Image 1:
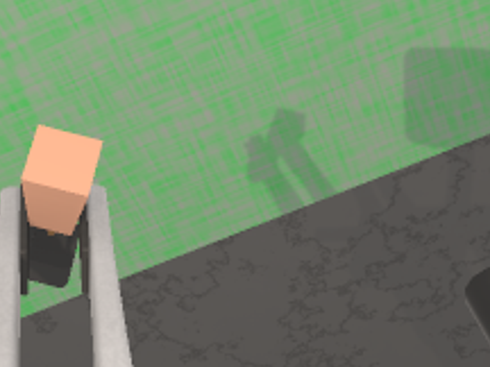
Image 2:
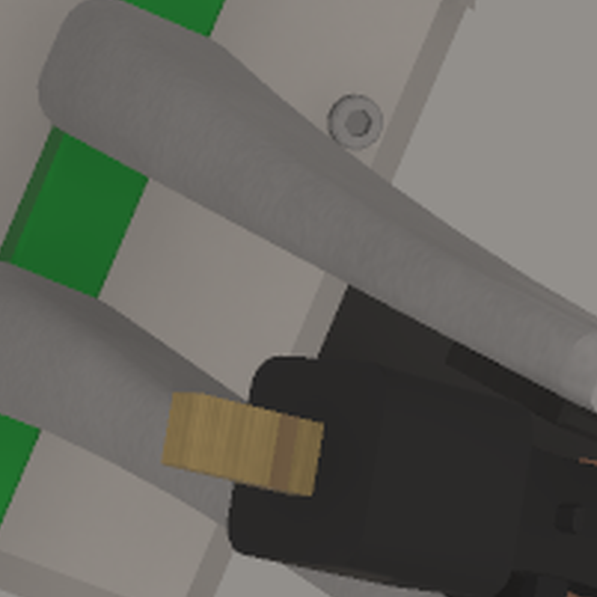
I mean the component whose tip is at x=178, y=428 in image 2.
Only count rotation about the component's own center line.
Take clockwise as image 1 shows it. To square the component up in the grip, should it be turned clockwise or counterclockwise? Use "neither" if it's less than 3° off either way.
counterclockwise
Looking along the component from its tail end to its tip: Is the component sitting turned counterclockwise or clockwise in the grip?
clockwise
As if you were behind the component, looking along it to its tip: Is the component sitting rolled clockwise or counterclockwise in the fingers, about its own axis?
clockwise
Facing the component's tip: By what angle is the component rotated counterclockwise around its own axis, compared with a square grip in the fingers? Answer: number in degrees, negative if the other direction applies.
+16
